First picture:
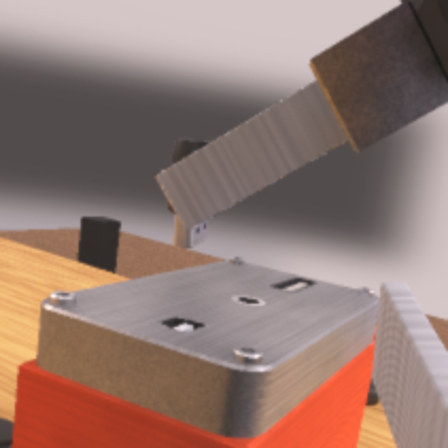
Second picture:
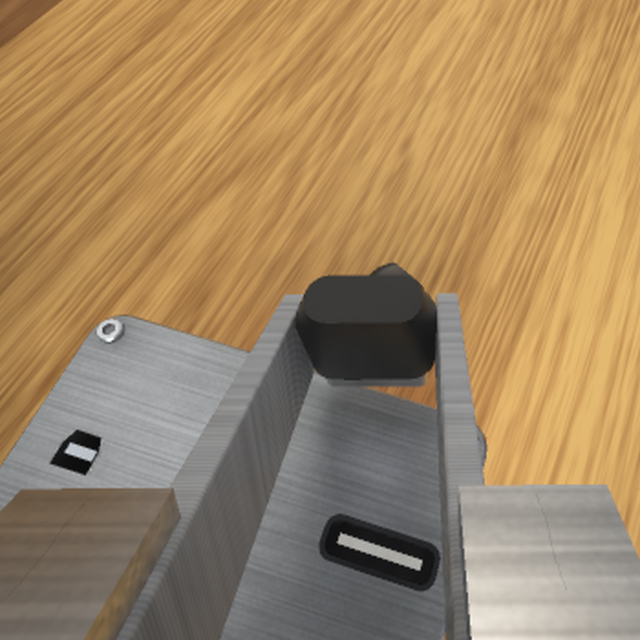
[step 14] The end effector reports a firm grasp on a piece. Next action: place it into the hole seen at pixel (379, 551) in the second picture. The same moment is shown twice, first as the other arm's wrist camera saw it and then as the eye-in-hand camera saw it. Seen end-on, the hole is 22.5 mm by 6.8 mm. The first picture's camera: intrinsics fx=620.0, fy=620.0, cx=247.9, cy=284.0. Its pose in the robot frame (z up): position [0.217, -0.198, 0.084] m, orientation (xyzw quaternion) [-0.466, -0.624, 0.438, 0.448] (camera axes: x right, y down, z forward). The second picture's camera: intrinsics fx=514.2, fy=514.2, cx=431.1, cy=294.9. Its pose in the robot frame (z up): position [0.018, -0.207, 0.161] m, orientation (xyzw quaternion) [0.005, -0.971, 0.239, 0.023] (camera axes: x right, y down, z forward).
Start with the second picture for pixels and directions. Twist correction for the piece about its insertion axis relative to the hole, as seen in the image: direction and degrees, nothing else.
clockwise 17°
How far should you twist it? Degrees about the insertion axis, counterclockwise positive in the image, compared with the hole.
-17
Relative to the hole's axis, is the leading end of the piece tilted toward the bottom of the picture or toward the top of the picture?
down
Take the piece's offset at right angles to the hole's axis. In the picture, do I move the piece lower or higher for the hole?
Move it lower in the picture.
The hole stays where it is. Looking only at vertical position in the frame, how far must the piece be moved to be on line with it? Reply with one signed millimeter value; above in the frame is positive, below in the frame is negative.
-35.2 mm
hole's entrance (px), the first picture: (294, 284)
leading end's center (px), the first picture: (190, 242)
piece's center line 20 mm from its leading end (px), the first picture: (194, 179)
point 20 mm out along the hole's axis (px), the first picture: (305, 222)
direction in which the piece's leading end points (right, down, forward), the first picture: [-0.08, 0.97, 0.24]
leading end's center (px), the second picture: (378, 373)
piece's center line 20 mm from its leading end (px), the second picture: (369, 331)
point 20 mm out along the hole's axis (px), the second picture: (374, 548)
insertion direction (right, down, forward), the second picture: [-0.05, 0.46, 0.88]
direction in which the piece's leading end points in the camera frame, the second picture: [-0.01, 0.52, 0.85]
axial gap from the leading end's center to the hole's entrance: 7.8 mm
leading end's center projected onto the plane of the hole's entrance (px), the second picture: (379, 384)
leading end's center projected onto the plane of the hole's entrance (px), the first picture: (187, 265)
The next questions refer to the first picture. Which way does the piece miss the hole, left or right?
left
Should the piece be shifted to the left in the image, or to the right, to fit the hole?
It should be shifted to the right.
